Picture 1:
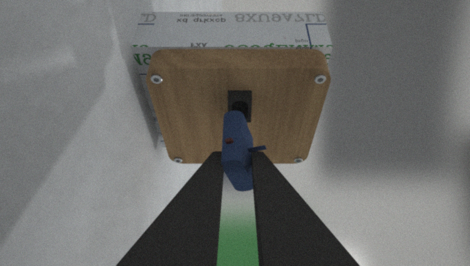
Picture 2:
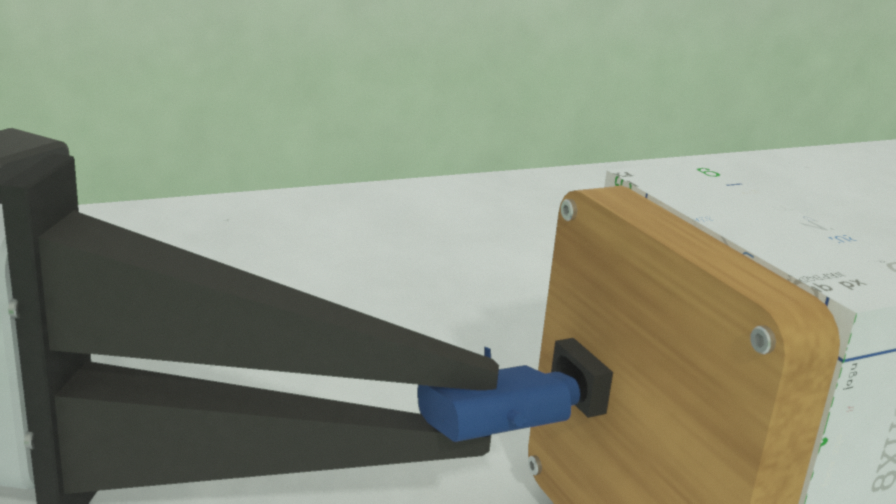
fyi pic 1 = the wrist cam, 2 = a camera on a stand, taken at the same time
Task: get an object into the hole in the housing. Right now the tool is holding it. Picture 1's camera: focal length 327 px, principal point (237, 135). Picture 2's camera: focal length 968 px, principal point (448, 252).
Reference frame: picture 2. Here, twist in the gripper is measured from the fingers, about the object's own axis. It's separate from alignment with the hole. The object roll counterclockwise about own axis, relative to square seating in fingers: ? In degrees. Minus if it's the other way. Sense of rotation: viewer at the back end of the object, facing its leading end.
17
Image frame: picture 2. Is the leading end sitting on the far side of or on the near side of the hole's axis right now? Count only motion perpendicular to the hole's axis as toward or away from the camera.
near side
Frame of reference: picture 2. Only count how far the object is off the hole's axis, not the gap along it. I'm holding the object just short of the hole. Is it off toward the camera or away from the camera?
It's off toward the camera.
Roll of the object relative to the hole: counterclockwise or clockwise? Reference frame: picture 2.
counterclockwise
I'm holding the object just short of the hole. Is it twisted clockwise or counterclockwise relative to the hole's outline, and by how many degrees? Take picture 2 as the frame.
Counterclockwise, 17 degrees.
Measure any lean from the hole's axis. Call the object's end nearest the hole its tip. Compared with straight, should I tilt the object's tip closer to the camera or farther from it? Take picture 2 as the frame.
Farther from the camera.
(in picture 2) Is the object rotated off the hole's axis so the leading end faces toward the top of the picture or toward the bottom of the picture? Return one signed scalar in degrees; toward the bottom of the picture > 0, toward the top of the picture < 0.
1
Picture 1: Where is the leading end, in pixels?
(239, 119)
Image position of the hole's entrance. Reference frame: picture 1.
(239, 111)
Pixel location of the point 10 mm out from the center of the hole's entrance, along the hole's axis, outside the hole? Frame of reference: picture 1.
(239, 127)
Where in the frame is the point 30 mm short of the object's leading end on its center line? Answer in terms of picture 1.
(238, 170)
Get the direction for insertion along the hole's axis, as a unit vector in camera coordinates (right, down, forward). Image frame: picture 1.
[0.00, -0.79, 0.61]
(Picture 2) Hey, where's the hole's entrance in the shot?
(571, 378)
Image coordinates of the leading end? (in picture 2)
(566, 387)
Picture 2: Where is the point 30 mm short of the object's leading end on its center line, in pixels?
(449, 408)
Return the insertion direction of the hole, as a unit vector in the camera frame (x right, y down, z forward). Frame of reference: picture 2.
[0.90, -0.11, 0.42]
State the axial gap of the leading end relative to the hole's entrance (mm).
2.9 mm
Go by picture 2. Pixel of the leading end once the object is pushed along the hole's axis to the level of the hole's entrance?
(577, 385)
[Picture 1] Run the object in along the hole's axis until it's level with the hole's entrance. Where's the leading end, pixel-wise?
(239, 114)
